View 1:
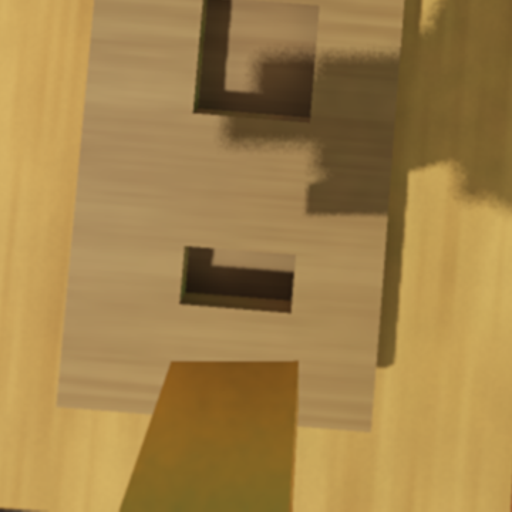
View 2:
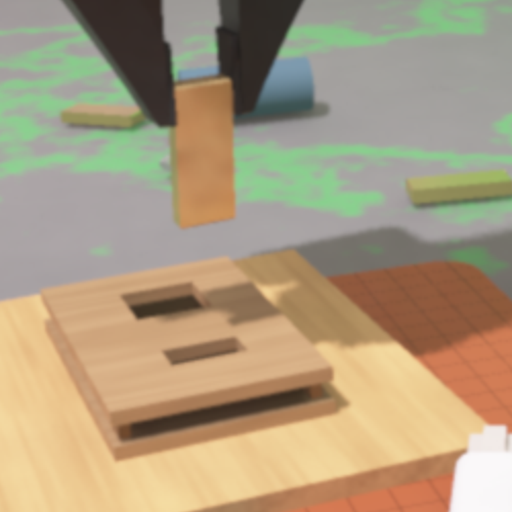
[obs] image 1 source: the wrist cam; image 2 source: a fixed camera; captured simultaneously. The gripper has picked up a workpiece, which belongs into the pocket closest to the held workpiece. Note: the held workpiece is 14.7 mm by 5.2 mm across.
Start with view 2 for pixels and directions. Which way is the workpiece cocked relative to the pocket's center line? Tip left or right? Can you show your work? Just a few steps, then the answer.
Tip at [204, 220]
30 mm back along its center line: [200, 108]
If it were straight, that would be at [194, 104]
The difference has a component of 5.3 px right
At about 4.14 px/mm, that's 5.3 / 4.14 = 1.3 mm
Its rear end leans asin(1.3 / 30) = 2° that way, so its tip points left
=> Left
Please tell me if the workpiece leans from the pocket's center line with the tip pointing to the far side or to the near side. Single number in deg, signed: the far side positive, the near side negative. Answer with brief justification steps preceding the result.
If it were straight, the workpiece would be seen about 72° from end-on
It's seen about 65° from end-on
Its rear end leans 72 - 65 = 7° to the near side, so its tip points to the far side
=> 7
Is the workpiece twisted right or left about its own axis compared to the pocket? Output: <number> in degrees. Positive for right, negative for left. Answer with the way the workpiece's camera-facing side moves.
5
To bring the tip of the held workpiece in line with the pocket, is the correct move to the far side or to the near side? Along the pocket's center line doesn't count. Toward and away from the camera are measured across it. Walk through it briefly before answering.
View 2: tip at [204, 220], pocket at [204, 350]
View 1: tip at [236, 377], pocket at [237, 279]
Let g be the gap along the axis, d the offset away from view 2's camera, and s the offset to the right in view 2
s ≈ 2.9 mm
In view 2 it looks 32.0 mm out along the axis: 0.92 g + 0.39 d = 32.0
In view 1 it looks 9.4 mm out along the axis: 0.49 g - 0.87 d + 0.03 s = 9.4
Solving: g = 31.7 mm, d = 7.2 mm
=> Near side
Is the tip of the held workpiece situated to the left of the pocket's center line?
No
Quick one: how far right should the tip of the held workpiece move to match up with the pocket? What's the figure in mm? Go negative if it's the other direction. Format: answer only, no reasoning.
-2.9
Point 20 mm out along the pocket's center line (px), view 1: [213, 358]
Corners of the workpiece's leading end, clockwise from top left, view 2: [176, 222], [226, 213], [232, 219], [181, 229]
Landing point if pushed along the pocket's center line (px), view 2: [214, 338]
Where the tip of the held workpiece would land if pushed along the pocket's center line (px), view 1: [266, 245]
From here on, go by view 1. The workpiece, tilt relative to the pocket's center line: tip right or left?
Left
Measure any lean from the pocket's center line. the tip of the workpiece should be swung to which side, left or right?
right
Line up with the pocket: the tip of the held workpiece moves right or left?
Left
